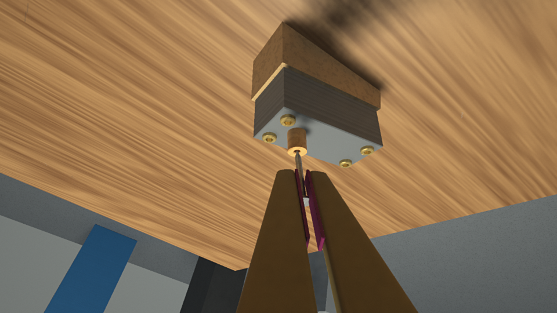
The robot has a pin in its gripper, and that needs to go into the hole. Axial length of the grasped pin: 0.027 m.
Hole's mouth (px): (297, 152)
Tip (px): (297, 150)
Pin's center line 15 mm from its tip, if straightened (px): (298, 183)
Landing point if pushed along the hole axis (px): (297, 146)
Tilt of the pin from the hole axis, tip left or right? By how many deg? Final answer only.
4 deg left
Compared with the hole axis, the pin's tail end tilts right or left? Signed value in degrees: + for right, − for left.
4
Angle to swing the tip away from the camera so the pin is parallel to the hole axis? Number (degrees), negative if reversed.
-15
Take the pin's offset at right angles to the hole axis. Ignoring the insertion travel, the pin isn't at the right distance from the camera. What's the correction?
Move it farther from the camera.
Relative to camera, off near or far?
Near
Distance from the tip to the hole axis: 5 mm
